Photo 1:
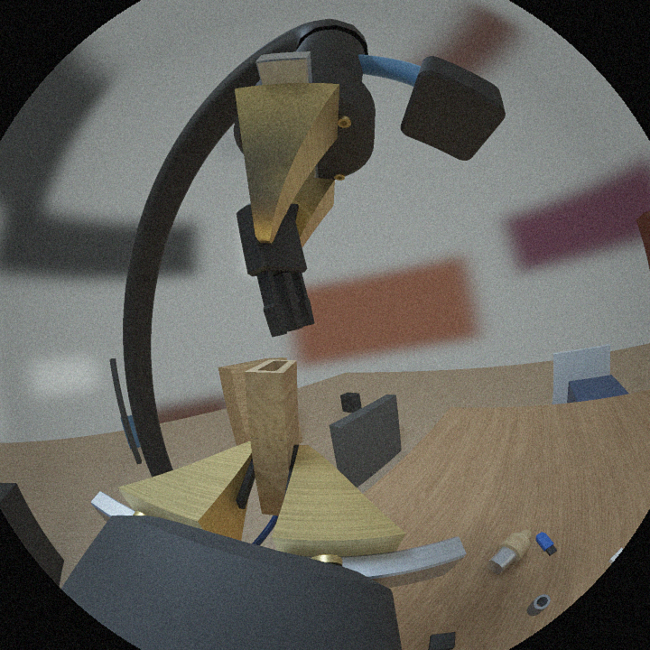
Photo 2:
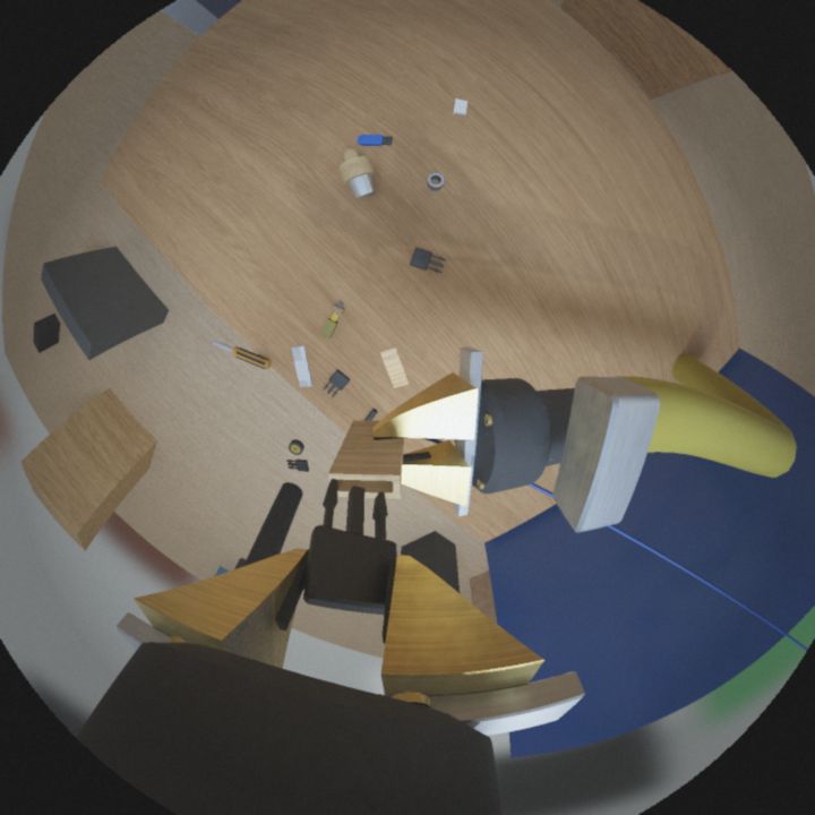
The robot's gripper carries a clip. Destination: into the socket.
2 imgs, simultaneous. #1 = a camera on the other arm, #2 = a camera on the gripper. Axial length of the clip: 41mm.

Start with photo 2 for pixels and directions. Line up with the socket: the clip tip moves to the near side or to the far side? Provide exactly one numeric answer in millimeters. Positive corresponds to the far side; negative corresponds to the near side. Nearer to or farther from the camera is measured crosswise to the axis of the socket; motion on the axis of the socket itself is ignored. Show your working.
Photo 2: tip at x=356, y=489, socket at x=364, y=486
Photo 1: tip at x=295, y=329, socket at x=274, y=365
Let g be the gap along the axis, d the offset away from photo 2's camera, and s the offset to the right in photo 2
s ≈ -2.4 mm
In photo 2 it looks 1.8 mm out along the axis: 0.6 g + 0.8 d + 0.01 s = 1.8
In photo 1 it looks 11.3 mm out along the axis: 0.99 g + 0.07 d - 0.13 s = 11.3
Solving: g = 11.6 mm, d = -6.4 mm
Answer: +6.4

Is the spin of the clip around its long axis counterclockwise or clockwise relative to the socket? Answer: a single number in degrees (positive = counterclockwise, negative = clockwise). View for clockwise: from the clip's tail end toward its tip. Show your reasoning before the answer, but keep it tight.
Across its tip, its midline runs from x=329, y=482 to x=382, y=496
Matched to the socket, that would run from x=329, y=490 to x=384, y=488
So it's rolled about 27° clockwise
Answer: -27

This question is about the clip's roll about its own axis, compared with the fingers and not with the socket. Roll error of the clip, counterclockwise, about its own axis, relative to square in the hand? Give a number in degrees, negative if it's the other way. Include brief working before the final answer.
Across its tip, its midline runs from x=329, y=482 to x=382, y=496
Square in the fingers, that would run from x=329, y=490 to x=384, y=488
So it's rolled about 28° clockwise
Answer: -28

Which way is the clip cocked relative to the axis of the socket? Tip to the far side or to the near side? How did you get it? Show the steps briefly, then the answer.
If it were straight, the clip would be seen about 38° from end-on
It's seen about 50° from end-on
Its tail end leans 50 - 38 = 12° to the far side, so its tip points to the near side
Answer: near side

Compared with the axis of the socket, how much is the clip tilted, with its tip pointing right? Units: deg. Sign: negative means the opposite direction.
-9

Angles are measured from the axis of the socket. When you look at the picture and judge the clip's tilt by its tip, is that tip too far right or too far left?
The tip is too far left.
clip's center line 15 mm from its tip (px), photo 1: x=283, y=285
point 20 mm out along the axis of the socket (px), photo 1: x=274, y=304
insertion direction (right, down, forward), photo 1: [0.01, 1.00, -0.02]
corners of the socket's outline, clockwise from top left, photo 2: x=335, y=479, x=393, y=480, x=393, y=493, x=337, y=491
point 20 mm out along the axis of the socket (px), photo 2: x=355, y=521
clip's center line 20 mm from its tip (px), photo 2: x=354, y=541
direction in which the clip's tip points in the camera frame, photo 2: [-0.08, -0.56, 0.83]
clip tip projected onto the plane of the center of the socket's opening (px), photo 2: x=361, y=471
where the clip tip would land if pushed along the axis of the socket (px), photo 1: x=295, y=365
